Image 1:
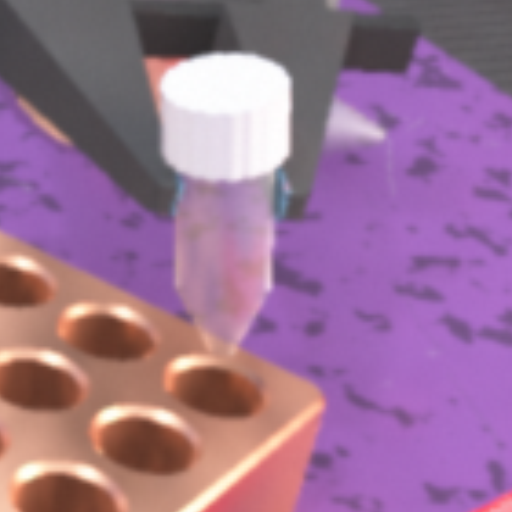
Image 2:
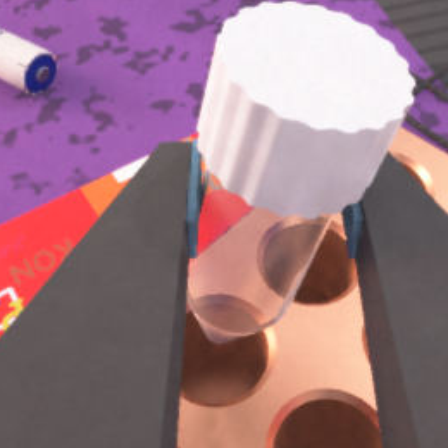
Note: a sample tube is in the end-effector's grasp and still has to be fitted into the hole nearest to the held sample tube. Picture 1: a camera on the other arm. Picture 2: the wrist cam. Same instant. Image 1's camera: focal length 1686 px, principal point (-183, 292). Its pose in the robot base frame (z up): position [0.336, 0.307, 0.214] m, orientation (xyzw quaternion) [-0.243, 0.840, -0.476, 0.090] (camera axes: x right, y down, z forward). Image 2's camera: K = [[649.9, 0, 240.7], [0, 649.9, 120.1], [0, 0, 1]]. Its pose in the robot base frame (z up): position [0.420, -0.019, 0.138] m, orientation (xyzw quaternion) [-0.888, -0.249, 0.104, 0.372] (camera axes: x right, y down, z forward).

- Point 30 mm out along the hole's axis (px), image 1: (250, 256)
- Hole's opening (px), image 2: (216, 347)
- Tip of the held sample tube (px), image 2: (218, 331)

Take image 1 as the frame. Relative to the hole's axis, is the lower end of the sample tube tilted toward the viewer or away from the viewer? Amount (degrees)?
Away, 5.7°
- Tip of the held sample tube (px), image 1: (222, 349)
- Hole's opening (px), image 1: (217, 386)
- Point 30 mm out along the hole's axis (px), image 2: (211, 249)
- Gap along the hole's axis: 8 mm

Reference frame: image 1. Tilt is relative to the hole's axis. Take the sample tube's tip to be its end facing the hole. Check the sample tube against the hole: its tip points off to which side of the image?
Right

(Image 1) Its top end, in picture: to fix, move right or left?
right
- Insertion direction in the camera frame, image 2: [0.00, 0.71, 0.70]
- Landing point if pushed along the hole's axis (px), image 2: (219, 353)
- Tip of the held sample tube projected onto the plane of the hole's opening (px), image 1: (213, 383)
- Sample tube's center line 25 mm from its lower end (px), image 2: (250, 243)

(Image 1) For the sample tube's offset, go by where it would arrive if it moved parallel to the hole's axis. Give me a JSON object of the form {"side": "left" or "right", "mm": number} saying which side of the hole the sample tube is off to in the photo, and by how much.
{"side": "left", "mm": 1}

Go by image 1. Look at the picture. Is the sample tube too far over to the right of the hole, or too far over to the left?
left
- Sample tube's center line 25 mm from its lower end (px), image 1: (223, 241)

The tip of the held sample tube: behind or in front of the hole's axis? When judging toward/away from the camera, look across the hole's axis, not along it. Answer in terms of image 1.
Behind
